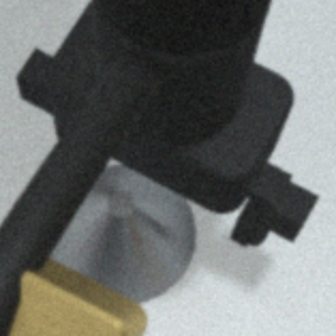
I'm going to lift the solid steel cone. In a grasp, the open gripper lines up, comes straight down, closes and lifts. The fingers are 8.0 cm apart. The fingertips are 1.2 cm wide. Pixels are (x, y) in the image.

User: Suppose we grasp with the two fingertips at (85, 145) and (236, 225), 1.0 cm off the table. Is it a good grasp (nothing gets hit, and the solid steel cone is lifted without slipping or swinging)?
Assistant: No
